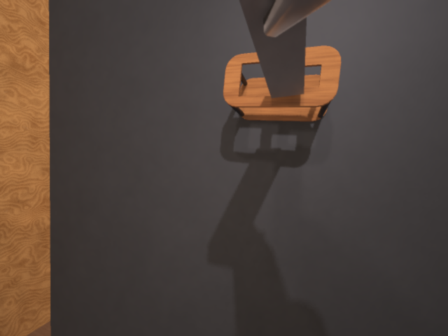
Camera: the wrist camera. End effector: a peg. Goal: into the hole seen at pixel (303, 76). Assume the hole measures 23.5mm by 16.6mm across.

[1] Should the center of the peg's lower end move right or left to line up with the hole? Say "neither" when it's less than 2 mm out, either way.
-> Right

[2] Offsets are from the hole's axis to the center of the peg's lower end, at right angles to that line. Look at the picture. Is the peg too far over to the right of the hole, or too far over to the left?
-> left

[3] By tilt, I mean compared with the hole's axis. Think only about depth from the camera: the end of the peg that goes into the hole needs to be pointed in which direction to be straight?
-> Away from the camera

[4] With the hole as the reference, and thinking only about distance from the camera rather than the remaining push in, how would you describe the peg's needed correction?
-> Further from the camera

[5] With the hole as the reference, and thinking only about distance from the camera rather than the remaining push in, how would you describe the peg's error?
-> Closer to the camera than the target

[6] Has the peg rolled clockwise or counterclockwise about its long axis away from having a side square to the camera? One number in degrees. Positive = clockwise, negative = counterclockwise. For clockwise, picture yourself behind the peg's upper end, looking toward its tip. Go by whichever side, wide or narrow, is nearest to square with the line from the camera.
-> 7

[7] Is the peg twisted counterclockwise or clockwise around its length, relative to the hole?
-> Counterclockwise

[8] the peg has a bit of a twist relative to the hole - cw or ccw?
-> ccw

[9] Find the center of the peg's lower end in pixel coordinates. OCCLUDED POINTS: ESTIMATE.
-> (287, 86)

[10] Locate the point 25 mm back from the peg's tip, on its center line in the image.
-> (284, 67)

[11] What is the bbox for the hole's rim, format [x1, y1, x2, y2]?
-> [285, 64, 321, 88]

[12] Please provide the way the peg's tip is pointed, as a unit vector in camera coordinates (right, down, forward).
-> [0.37, 0.09, 0.93]

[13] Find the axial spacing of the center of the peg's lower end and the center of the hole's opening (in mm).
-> 5.0 mm

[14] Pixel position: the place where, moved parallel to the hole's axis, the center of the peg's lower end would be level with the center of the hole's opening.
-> (287, 88)

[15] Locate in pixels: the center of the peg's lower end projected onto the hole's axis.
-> (303, 73)

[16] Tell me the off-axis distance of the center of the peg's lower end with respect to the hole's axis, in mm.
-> 13.7 mm
